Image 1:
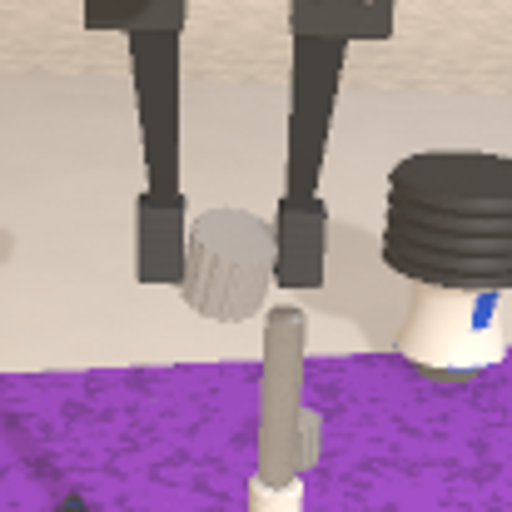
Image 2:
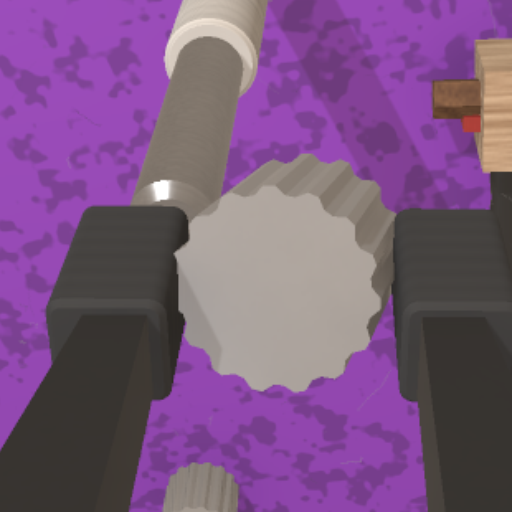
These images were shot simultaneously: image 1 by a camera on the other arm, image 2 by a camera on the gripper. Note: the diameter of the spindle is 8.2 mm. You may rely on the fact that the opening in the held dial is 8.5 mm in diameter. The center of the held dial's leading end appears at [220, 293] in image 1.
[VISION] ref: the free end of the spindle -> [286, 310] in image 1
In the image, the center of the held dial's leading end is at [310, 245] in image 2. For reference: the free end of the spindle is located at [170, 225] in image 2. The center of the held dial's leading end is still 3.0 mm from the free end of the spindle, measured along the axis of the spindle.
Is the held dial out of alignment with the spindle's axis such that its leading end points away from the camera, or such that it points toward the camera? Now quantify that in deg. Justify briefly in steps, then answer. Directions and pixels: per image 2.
Leading end at [310, 245]
10 mm back along its center line: [286, 275]
If it were straight, that would be at [307, 307]
The difference has a component of 25.0 px toward the camera
At about 10.13 px/mm, that's 25.0 / 10.13 = 2.5 mm
Its back end leans asin(2.5 / 10) = 14° that way, so its leading end points away from the camera
So: 14° away

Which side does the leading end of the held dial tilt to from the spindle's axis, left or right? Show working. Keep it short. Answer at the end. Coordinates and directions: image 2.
Leading end at [310, 245]
10 mm back along its center line: [286, 275]
If it were straight, that would be at [307, 307]
The difference has a component of 26.2 px left
At about 12.05 px/mm, that's 26.2 / 12.05 = 2.2 mm
Its back end leans asin(2.2 / 10) = 13° that way, so its leading end points right
So: right

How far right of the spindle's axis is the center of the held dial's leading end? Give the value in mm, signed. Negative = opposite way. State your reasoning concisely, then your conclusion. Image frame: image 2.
Leading end at [310, 245], spindle at [170, 225]
Gap along the axis ≈ 3.0 mm
Pushed straight on, it lands at [310, 229]
Its miss has a component of 139.6 px right
Scale that way ≈ 10.81 px/mm
Offset = 139.6 / 10.81 = 12.9 mm
So: 12.9

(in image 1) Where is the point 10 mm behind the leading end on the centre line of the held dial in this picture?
[231, 254]

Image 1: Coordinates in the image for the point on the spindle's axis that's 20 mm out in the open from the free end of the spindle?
[291, 213]

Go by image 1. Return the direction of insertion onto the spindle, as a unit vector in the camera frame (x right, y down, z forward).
[-0.04, 0.85, 0.52]

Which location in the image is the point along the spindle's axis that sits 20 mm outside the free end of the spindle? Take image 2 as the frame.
[138, 354]

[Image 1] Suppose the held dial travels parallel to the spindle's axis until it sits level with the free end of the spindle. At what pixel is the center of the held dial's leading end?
[220, 307]
